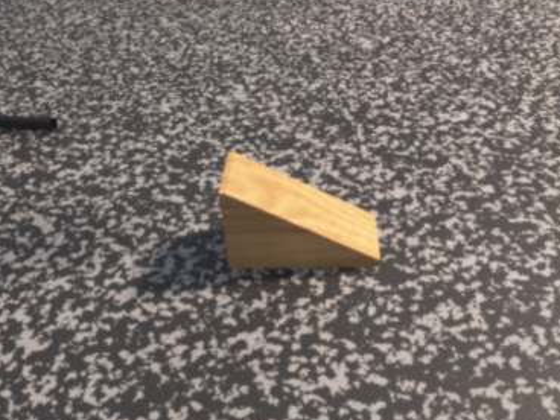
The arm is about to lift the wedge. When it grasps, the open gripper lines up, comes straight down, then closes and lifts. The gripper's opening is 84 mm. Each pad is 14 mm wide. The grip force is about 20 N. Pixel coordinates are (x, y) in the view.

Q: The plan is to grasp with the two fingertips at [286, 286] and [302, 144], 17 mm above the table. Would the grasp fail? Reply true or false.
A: false
